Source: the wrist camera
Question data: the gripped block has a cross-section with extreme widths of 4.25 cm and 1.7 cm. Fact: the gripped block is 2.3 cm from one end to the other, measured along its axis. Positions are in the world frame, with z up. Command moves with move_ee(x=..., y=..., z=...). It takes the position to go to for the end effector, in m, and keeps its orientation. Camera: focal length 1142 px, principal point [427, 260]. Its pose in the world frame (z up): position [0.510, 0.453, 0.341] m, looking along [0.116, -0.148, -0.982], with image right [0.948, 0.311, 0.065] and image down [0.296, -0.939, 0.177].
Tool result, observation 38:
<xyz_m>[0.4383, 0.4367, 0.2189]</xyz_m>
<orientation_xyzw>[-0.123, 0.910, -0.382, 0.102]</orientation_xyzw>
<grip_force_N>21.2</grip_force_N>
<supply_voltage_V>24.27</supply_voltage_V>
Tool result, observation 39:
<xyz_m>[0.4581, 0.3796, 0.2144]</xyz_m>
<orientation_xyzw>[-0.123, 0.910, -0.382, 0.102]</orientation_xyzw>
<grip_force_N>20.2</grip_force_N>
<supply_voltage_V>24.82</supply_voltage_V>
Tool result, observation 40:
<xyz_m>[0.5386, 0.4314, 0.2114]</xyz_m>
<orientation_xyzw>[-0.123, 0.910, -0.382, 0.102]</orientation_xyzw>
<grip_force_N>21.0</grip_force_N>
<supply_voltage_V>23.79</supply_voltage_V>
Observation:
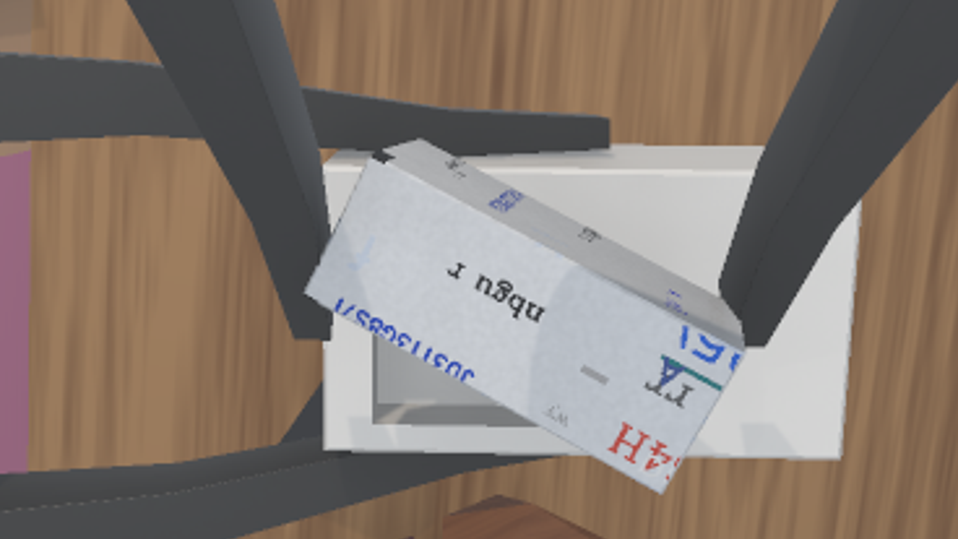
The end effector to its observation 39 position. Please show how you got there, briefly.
Now at [0.5386, 0.4314, 0.2114]
Move by [-0.0805, -0.0518, 0.0030]
x: 0.5386 - 0.0805 = 0.4581
y: 0.4314 - 0.0518 = 0.3796
z: 0.2114 + 0.0030 = 0.2144
So: move_ee(x=0.4581, y=0.3796, z=0.2144)
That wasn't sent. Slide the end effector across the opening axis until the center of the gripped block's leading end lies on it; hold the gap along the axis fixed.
move_ee(x=0.5427, y=0.4197, z=0.2113)
